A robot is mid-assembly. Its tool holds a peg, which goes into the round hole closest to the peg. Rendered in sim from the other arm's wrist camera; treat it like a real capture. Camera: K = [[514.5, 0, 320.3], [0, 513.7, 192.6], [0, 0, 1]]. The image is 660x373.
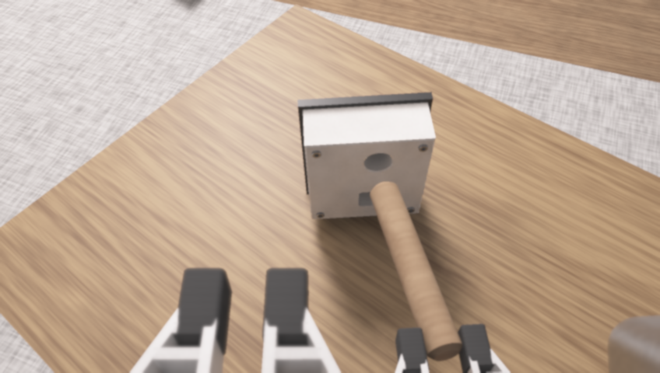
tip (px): (382, 188)
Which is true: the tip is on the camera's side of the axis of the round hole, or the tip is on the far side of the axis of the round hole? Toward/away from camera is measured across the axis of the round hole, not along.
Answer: camera's side
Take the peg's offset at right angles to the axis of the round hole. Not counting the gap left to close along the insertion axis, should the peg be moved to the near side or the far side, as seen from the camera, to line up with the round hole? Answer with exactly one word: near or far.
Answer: far
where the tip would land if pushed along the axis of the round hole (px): (378, 159)
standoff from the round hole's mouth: 1.78 cm
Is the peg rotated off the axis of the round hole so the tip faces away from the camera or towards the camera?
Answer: away
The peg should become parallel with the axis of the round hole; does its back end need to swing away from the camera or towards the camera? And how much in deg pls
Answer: 2° away
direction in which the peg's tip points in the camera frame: [-0.21, -0.76, 0.61]
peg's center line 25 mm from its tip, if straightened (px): (389, 233)
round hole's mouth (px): (378, 162)
